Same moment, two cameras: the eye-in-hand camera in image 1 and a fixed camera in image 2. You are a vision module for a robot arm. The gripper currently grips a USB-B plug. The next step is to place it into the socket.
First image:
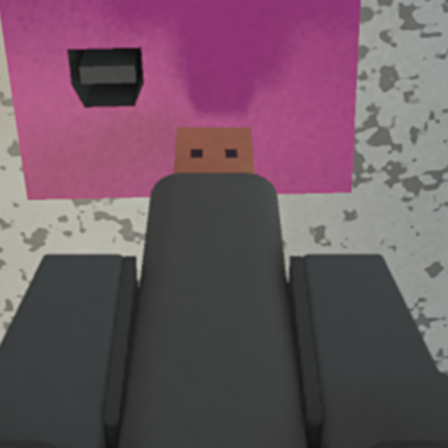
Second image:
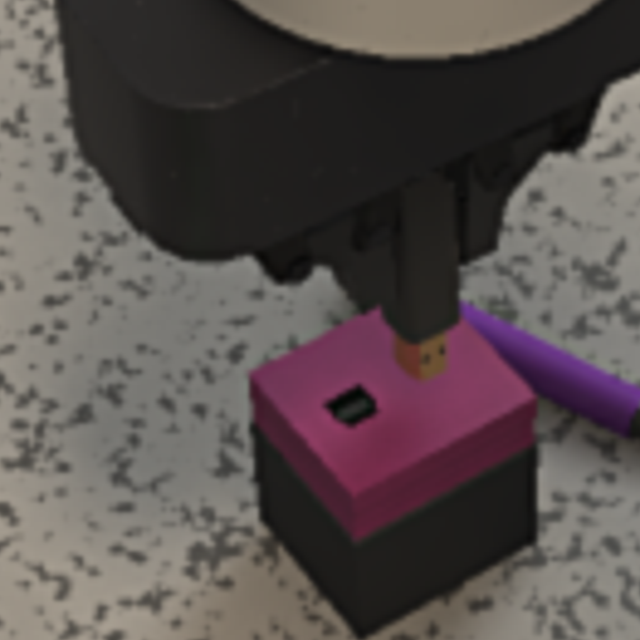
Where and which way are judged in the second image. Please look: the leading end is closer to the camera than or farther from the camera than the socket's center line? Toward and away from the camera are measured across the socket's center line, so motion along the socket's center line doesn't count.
Farther
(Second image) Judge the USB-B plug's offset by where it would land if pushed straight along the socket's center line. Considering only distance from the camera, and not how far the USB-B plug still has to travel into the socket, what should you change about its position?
Move it closer to the camera
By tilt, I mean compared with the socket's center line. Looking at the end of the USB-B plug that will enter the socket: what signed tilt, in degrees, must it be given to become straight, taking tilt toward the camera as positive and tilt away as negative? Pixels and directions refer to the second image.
-2°
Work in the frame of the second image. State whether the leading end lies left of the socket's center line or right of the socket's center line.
Right
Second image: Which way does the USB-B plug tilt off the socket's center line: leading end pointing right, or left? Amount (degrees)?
1° right
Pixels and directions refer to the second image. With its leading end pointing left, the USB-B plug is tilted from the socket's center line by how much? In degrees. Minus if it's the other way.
-1
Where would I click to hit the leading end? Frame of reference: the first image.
(214, 155)
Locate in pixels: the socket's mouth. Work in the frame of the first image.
(107, 78)
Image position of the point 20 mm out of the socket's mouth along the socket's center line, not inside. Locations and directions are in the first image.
(84, 179)
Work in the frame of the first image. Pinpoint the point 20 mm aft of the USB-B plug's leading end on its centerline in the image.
(213, 273)
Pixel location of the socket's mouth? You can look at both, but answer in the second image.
(353, 407)
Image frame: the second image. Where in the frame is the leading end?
(424, 364)
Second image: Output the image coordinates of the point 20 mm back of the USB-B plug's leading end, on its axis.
(419, 285)
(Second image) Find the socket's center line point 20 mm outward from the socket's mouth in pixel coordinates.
(348, 332)
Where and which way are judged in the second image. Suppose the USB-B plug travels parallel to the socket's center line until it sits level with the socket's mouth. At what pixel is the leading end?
(424, 395)
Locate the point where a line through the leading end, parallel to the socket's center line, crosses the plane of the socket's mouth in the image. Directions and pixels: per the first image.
(214, 114)
